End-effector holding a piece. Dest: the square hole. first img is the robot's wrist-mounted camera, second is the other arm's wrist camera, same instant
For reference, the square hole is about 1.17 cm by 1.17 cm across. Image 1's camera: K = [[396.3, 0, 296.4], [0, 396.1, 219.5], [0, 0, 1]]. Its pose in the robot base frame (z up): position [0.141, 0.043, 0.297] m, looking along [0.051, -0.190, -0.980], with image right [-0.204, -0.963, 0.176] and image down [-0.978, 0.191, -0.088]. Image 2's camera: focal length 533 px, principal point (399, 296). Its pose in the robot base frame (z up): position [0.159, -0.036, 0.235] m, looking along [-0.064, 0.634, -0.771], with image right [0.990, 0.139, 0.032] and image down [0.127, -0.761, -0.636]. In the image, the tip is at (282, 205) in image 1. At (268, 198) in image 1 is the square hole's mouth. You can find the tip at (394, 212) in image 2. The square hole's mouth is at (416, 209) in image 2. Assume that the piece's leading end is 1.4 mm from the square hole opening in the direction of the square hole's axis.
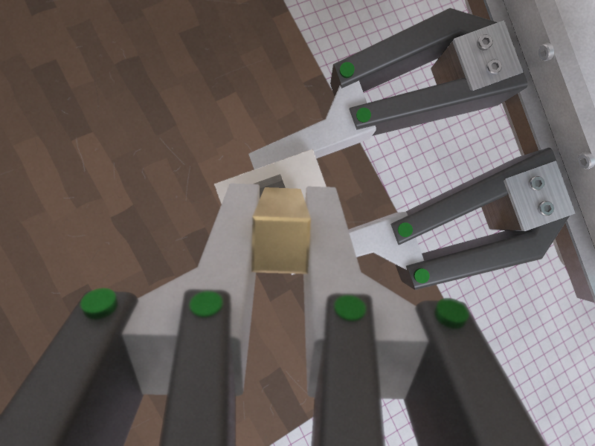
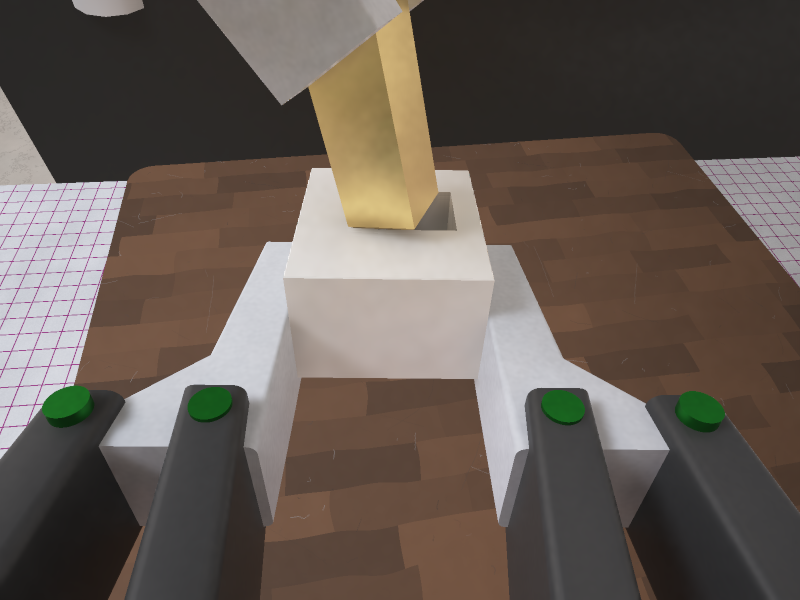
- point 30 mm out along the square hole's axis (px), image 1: (259, 189)
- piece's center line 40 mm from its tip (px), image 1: (281, 237)
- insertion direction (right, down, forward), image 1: [0.00, 0.02, 1.00]
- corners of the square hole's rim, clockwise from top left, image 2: (379, 191), (450, 192), (457, 230), (377, 229)
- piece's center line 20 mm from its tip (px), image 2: (364, 74)
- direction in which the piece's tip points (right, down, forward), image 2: [0.19, 0.78, 0.59]
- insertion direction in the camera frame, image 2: [-0.02, 0.77, 0.64]
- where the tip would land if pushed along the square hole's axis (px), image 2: (394, 220)
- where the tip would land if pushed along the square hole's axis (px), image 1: (282, 205)
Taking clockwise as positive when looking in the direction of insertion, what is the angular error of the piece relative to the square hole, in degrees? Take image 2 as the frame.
22°
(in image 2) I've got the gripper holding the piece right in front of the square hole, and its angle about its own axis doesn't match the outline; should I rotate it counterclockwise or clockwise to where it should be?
Rotate it 22° counterclockwise.
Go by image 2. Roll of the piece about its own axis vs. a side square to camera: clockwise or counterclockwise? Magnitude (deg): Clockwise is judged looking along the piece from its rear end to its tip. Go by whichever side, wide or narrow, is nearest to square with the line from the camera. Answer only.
clockwise, 28°
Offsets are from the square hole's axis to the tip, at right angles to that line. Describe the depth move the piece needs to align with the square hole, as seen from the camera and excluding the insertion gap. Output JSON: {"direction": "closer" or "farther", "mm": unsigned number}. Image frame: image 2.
{"direction": "farther", "mm": 3}
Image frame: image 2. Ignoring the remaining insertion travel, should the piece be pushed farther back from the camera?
Yes.
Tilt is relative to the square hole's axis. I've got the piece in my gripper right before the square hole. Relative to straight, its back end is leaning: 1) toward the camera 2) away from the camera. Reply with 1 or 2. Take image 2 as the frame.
2
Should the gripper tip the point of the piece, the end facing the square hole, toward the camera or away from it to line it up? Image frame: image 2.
Away from it
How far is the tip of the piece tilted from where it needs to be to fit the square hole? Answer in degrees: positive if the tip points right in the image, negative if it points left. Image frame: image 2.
+12°
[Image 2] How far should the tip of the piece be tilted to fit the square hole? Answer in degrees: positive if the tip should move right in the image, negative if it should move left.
-12°
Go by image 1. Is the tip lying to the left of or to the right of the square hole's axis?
right
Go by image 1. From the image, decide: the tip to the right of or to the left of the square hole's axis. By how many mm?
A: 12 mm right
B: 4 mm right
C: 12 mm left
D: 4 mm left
B
